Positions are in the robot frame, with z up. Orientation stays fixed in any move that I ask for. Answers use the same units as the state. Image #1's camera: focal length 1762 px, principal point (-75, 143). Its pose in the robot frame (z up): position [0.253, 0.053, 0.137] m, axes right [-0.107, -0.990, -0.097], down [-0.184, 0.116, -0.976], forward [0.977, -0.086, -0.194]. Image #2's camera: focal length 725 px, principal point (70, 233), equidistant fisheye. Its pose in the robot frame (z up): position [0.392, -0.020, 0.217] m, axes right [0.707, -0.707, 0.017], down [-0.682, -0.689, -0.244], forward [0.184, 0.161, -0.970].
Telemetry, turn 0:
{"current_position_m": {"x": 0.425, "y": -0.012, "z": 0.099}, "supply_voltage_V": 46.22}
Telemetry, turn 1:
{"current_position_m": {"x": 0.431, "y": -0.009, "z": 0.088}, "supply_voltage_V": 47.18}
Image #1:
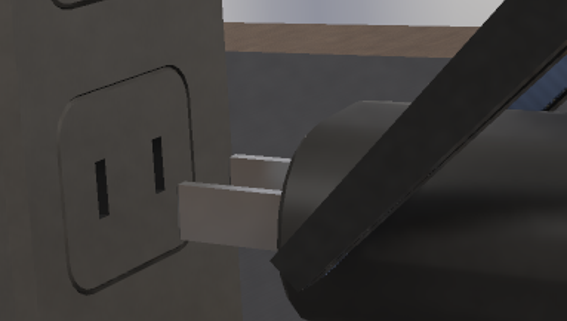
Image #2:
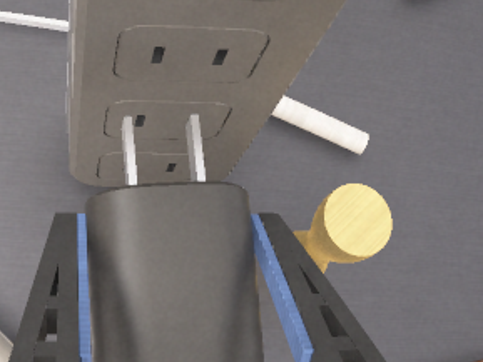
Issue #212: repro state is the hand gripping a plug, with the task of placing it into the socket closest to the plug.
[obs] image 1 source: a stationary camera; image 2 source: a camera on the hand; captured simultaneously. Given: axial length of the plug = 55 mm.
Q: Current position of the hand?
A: {"x": 0.431, "y": -0.009, "z": 0.088}
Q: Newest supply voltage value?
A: 47.18 V
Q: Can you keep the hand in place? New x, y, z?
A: {"x": 0.431, "y": -0.009, "z": 0.088}
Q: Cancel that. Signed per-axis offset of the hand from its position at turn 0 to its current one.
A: {"x": 0.006, "y": 0.003, "z": -0.011}
